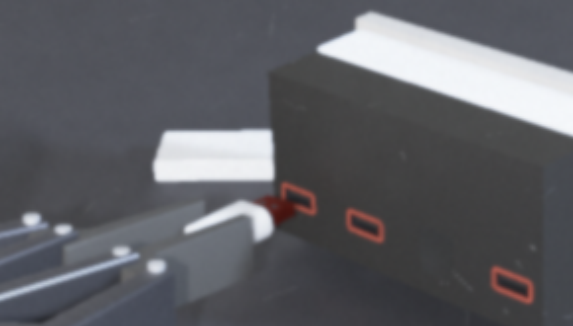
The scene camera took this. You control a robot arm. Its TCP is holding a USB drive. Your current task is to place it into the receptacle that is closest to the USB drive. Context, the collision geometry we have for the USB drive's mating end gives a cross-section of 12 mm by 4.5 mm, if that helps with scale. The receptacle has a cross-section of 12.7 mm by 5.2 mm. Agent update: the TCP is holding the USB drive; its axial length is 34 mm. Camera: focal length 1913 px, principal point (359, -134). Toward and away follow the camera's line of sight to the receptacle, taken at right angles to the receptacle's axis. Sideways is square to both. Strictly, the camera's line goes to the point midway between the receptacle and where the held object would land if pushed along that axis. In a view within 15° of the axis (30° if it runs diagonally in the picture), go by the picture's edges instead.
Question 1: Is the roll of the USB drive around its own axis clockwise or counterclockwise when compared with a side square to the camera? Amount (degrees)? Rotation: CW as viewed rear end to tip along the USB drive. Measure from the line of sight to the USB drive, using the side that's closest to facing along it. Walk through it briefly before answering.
Across its tip, its midline runs from (281, 198) to (282, 211)
Square to the camera, that would run from (278, 198) to (284, 211)
So it's rolled about 30° clockwise
Final answer: clockwise, 30 deg
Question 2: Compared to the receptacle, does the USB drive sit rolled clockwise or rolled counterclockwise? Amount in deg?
counterclockwise, 4 deg
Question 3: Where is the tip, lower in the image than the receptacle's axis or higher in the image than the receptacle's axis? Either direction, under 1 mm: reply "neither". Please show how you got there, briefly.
Tip at (281, 204), receptacle at (298, 198)
Gap along the axis ≈ 8.0 mm
Pushed straight in, it lands at (299, 196)
Its miss has a component of 1.6 px toward the top of the picture
Scale that way ≈ 3.18 px/mm
Offset = 1.6 / 3.18 = 0.5 mm
Final answer: neither
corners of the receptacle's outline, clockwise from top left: (283, 185), (312, 196), (313, 211), (284, 200)
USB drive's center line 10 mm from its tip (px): (259, 216)
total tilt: 0 deg
